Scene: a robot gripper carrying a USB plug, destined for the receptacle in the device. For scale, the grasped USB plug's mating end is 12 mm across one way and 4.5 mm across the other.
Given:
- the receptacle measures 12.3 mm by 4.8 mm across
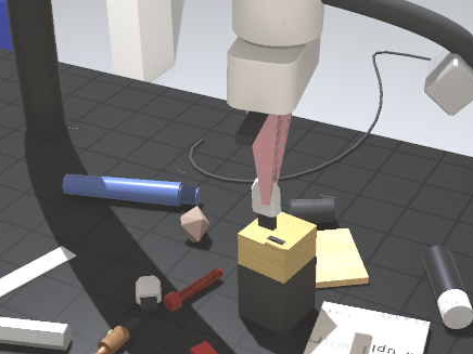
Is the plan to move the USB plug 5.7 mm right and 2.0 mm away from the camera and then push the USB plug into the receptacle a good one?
No. Tilt the USB plug's upper end 2 degrees right, pivoting on its bottom. Then make that move, and push it straight in.
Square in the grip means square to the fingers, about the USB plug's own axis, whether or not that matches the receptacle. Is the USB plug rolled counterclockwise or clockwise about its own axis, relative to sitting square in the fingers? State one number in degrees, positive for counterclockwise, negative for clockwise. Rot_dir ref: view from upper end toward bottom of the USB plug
-21
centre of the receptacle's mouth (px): [276, 240]
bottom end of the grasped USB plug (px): [267, 226]
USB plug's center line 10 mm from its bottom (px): [266, 213]
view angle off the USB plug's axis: 57 degrees
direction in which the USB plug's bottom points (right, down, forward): [0.07, 0.85, 0.53]
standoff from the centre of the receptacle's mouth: 11.9 mm
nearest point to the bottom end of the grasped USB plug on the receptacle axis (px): [276, 225]
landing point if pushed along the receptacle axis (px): [267, 241]
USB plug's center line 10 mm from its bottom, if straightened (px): [267, 214]
